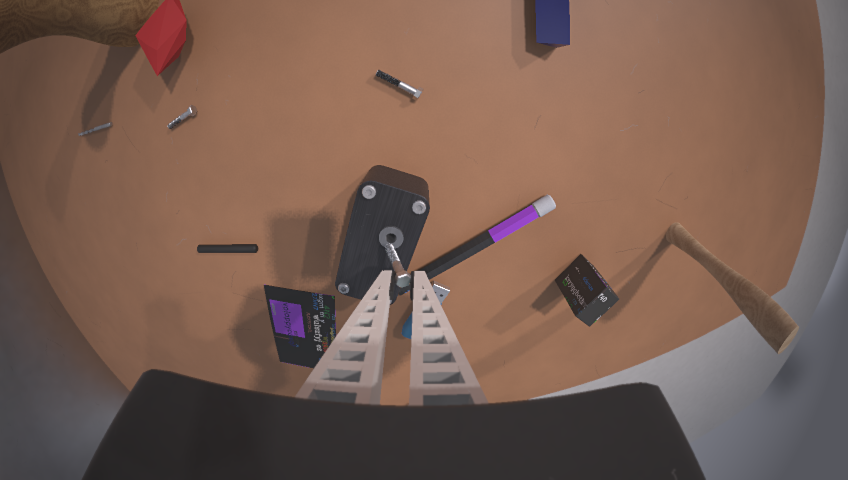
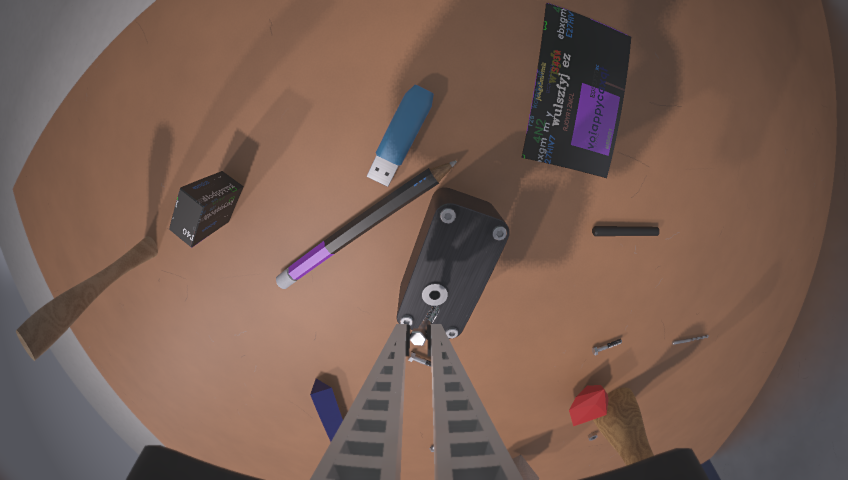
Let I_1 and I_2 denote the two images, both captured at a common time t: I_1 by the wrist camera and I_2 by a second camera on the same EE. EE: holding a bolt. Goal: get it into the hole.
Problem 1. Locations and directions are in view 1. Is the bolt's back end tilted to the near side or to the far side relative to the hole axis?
far side

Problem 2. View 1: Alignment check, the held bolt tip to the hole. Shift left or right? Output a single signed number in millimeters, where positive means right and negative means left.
0.2

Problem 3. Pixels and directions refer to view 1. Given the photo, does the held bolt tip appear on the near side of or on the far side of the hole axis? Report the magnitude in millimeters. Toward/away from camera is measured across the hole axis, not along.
0.8 mm to the near side
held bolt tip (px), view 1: [388, 247]
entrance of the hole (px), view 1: [391, 238]
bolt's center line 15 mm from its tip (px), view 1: [397, 266]
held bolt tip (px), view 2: [435, 308]
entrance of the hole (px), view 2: [434, 295]
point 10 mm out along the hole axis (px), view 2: [435, 307]
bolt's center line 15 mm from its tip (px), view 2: [425, 325]
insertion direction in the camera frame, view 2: [0.00, -0.39, 0.92]
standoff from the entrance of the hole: 10.2 mm
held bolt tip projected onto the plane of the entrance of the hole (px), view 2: [434, 296]
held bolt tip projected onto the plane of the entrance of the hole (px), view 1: [390, 236]

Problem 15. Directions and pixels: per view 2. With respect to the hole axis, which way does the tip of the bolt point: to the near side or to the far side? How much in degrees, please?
8 degrees to the far side

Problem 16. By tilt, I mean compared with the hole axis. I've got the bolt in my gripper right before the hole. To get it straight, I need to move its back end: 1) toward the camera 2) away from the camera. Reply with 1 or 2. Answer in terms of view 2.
2
